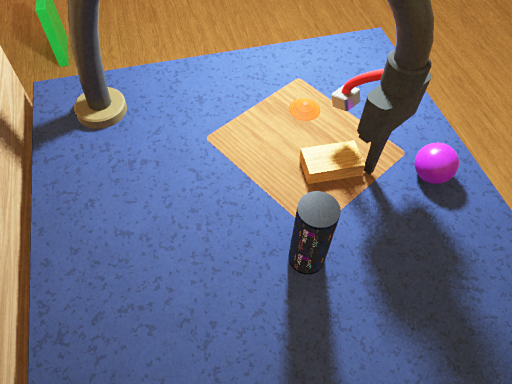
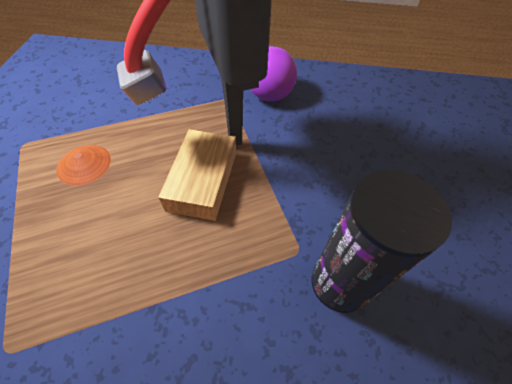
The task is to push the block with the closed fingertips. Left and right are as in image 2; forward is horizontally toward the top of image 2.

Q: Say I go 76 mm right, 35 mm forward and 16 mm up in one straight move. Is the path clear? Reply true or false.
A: true
